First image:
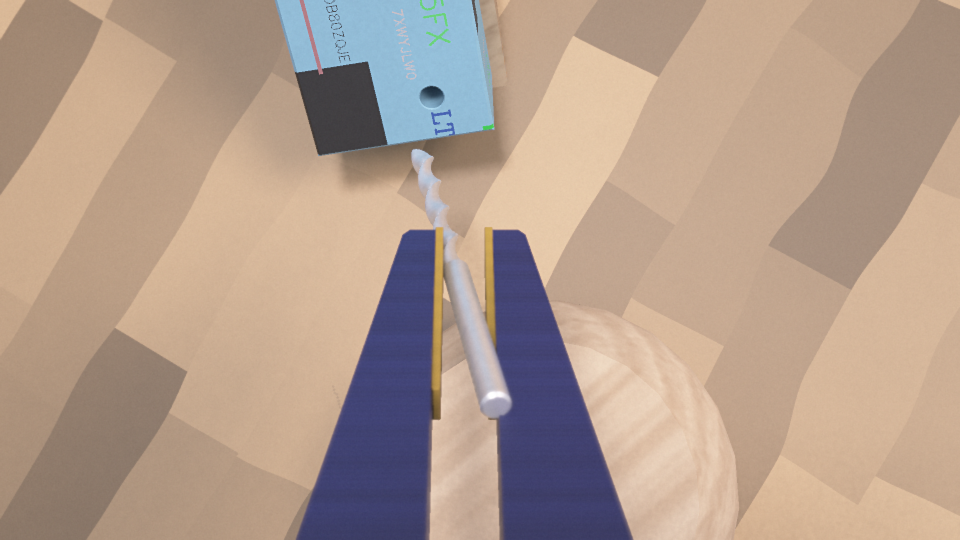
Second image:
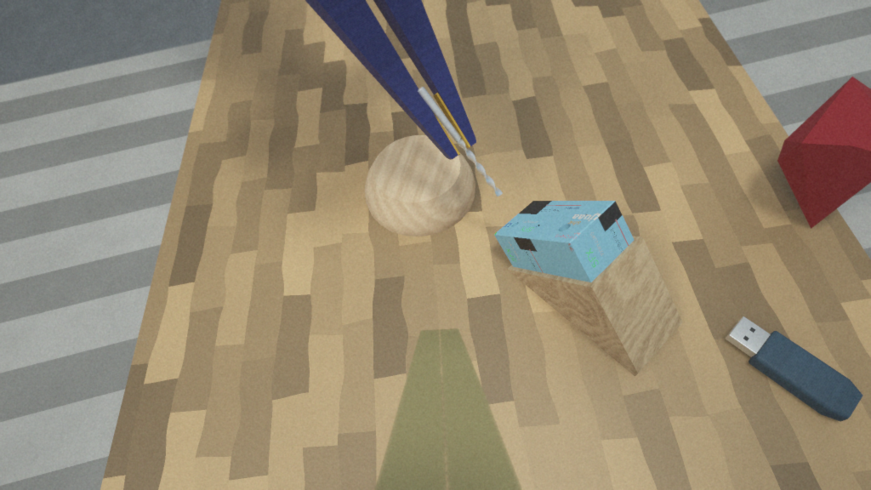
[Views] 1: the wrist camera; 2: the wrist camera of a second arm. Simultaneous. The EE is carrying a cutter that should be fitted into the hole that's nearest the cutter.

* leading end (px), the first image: (421,155)
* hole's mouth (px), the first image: (431,97)
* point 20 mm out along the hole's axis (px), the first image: (428,164)
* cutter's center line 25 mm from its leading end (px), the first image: (446,239)
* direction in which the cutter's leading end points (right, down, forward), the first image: [-0.16, -0.49, 0.86]
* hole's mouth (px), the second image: (514,224)
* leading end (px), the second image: (499,194)
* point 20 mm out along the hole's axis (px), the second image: (494,188)
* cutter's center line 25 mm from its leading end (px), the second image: (468,153)
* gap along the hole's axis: 16 mm
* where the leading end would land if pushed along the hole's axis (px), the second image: (515,222)
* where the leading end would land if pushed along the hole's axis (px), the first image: (424,104)
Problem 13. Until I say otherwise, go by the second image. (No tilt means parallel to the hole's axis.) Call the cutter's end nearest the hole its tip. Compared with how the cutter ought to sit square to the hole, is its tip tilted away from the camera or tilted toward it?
Away from the camera
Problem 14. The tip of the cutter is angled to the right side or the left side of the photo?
It is angled to the right side.
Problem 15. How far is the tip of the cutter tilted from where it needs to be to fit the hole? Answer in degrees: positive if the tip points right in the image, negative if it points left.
+6.3°
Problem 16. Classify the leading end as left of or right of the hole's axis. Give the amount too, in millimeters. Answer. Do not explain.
1 mm right
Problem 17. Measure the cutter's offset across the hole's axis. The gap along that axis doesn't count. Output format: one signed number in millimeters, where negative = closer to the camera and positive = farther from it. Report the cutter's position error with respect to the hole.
1
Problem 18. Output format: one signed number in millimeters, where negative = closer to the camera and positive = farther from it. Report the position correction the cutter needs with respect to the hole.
-1
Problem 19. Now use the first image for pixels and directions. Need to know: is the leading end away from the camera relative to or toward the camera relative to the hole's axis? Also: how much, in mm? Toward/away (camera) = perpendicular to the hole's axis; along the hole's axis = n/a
1 mm away
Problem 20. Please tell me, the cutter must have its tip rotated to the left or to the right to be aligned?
To the right.
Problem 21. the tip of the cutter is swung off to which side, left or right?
left
